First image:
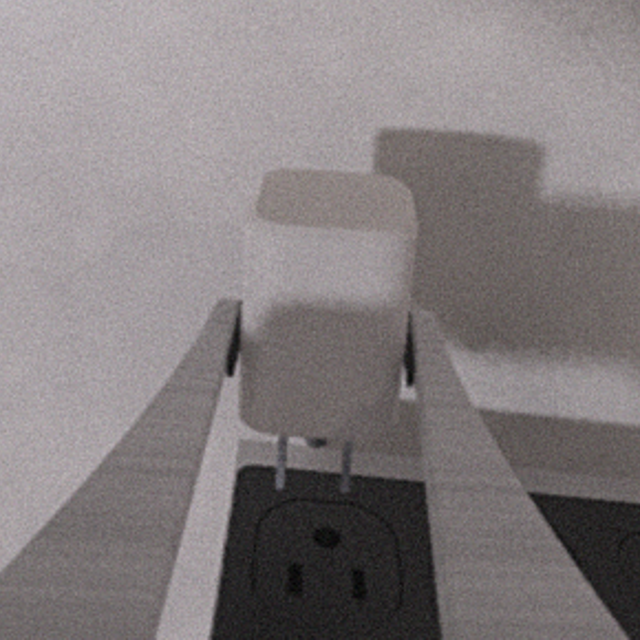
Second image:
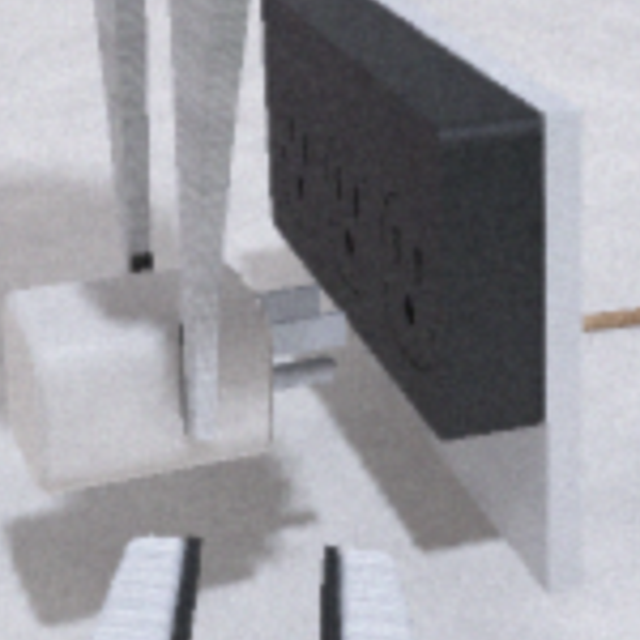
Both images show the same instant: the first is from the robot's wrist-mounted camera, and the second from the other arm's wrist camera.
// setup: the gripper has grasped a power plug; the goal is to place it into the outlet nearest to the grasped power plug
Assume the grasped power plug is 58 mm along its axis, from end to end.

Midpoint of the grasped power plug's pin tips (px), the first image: (314, 462)
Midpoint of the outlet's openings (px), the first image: (327, 559)
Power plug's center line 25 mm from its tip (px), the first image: (322, 353)
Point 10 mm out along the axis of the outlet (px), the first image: (335, 517)
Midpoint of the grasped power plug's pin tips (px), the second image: (332, 338)
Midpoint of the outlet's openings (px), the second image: (407, 281)
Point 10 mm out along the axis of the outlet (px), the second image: (357, 288)
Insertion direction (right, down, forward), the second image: [0.95, -0.11, 0.28]
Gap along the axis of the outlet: 16.6 mm
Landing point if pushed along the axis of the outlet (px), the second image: (417, 325)
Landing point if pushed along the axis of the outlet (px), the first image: (302, 530)
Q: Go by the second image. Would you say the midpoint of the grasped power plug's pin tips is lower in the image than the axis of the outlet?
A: Yes
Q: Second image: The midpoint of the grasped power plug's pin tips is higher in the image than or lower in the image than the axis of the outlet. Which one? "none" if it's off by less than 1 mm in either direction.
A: Lower
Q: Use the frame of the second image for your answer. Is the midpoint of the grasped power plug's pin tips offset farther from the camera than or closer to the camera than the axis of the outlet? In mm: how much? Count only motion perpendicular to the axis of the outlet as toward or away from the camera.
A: 2.0 mm closer
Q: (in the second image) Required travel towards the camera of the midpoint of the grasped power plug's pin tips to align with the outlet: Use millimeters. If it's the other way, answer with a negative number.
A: -2.0
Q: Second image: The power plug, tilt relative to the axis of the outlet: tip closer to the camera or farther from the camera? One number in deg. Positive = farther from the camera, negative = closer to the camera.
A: +5.0
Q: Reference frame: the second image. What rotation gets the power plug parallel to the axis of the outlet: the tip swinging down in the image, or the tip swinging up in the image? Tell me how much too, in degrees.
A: 0.9° down
